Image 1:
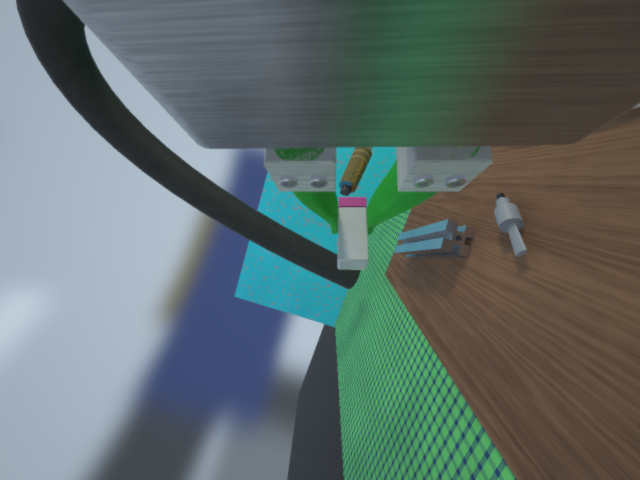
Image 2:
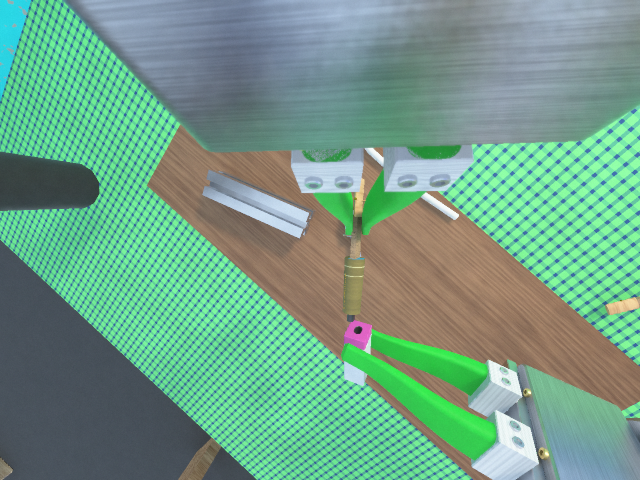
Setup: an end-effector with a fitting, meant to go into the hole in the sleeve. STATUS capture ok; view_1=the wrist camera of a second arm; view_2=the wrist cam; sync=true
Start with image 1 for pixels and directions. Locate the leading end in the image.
(344, 193)

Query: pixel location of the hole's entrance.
(351, 203)

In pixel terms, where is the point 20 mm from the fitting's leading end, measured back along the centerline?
(354, 172)

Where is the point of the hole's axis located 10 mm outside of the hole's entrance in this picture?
(351, 190)

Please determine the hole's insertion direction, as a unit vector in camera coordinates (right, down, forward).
[-0.05, 0.90, -0.44]

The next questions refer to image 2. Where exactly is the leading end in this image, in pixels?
(350, 320)

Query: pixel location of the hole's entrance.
(358, 330)

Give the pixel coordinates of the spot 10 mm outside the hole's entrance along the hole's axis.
(358, 318)

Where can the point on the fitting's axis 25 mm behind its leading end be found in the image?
(353, 281)

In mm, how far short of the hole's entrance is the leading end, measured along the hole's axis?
11 mm

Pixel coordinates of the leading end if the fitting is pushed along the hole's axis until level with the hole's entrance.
(350, 332)

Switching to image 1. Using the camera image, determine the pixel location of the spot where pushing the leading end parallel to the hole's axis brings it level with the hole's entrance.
(344, 206)

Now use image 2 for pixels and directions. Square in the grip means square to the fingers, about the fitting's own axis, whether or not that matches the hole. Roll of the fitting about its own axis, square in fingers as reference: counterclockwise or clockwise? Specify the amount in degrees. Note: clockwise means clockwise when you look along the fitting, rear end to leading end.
22° clockwise

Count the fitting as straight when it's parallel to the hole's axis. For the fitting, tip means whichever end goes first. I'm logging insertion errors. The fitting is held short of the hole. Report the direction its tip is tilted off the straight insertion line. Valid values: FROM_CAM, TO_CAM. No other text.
TO_CAM

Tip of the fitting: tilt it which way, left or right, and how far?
3° to the right

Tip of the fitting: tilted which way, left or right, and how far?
3° to the left

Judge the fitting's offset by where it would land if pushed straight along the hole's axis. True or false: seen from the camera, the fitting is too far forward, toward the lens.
True

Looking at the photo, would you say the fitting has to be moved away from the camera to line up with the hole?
Yes

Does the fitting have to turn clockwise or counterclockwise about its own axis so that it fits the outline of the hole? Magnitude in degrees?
2° counterclockwise

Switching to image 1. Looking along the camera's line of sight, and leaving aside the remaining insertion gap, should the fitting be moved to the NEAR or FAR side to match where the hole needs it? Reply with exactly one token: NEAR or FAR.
NEAR
